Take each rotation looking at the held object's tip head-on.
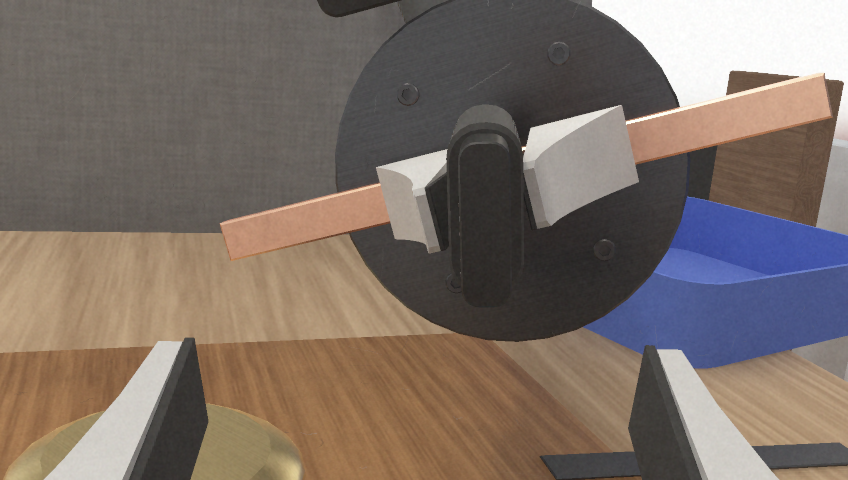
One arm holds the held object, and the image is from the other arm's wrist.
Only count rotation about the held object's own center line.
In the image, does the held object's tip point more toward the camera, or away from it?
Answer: Toward
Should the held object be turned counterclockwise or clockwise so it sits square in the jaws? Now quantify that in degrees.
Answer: 13.2° counterclockwise
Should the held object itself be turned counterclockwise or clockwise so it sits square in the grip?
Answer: Counterclockwise
